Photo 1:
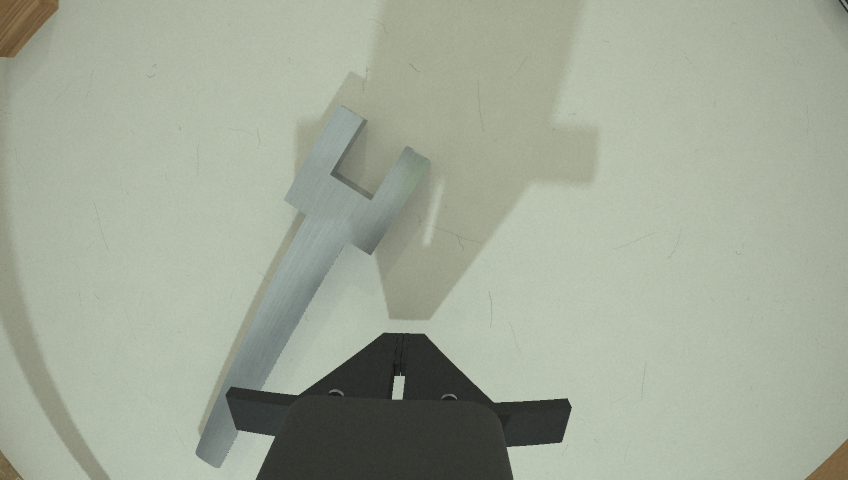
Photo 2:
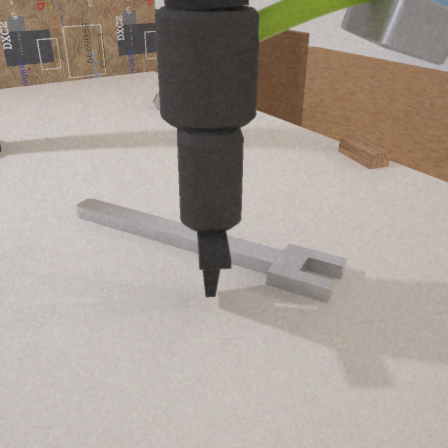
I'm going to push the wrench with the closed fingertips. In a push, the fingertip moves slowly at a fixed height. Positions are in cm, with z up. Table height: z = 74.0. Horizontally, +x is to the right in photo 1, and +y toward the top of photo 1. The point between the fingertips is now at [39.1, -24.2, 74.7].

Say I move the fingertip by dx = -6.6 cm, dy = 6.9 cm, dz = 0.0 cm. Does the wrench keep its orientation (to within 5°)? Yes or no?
No
